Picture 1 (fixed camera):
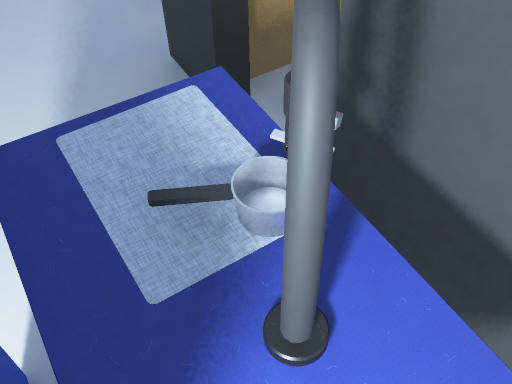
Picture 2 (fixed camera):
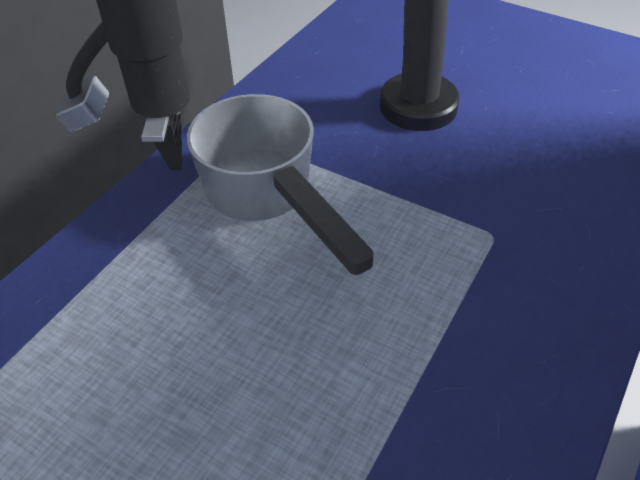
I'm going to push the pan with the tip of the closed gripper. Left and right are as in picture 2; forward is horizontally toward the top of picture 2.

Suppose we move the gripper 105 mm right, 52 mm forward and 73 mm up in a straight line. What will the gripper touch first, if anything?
The pan
